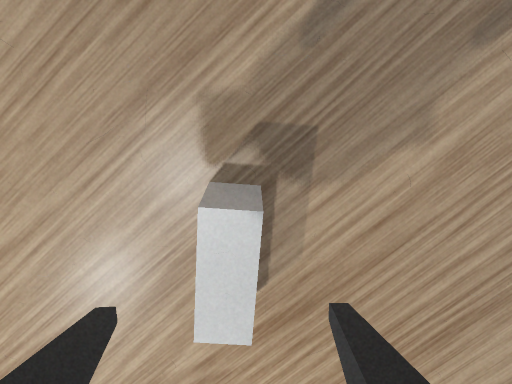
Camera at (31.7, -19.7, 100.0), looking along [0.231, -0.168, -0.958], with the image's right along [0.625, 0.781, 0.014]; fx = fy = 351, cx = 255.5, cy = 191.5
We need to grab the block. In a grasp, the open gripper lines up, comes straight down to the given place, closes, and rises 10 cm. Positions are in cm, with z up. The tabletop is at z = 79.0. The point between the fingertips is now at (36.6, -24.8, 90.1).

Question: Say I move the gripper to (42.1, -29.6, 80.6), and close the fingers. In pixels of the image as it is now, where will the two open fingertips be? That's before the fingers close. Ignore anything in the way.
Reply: (178, 320) and (285, 318)

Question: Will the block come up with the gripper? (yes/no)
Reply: no

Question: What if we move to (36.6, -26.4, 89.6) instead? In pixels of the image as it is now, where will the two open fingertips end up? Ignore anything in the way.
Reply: (89, 329) and (289, 325)

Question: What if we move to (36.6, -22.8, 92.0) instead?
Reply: (144, 317) and (406, 313)

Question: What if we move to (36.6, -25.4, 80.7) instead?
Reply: (168, 220) and (285, 218)

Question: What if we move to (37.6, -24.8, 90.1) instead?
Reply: (138, 333) and (346, 330)

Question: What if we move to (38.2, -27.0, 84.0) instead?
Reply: (151, 283) and (286, 281)

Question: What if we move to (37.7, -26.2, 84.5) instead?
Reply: (153, 273) and (293, 271)

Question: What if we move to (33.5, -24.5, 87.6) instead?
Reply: (85, 211) and (271, 208)
